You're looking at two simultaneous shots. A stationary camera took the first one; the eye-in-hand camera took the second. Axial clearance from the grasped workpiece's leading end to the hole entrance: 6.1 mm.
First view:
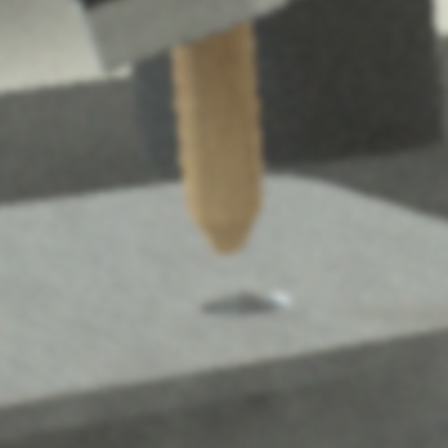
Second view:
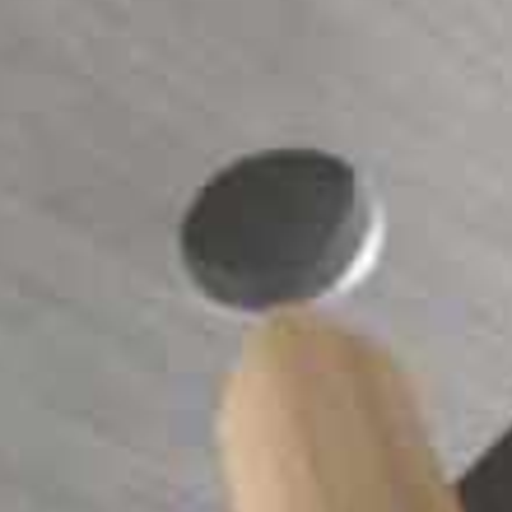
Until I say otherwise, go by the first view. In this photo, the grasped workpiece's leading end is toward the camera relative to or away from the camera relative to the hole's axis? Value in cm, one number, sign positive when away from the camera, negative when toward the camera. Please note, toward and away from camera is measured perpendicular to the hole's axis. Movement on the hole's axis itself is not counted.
-0.02
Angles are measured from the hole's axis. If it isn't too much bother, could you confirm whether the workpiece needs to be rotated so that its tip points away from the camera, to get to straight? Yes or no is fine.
No
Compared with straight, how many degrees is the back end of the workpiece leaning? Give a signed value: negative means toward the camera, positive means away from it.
-6°
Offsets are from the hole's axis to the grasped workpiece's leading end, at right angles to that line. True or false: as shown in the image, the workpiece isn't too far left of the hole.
False
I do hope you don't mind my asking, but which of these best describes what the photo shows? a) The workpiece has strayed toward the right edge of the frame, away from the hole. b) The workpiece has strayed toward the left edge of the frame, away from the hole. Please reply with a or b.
b
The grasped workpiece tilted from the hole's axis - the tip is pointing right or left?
right
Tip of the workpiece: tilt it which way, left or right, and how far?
2° to the left
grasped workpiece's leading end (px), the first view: [228, 249]
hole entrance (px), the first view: [243, 303]
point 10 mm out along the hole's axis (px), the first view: [239, 214]
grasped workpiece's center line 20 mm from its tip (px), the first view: [214, 72]
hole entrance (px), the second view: [280, 237]
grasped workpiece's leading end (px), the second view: [285, 327]
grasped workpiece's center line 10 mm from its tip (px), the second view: [343, 496]
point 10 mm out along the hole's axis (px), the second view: [332, 366]
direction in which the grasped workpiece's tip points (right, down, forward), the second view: [-0.33, -0.53, 0.78]
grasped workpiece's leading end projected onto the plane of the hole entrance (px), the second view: [256, 250]
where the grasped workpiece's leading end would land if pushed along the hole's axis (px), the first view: [231, 304]
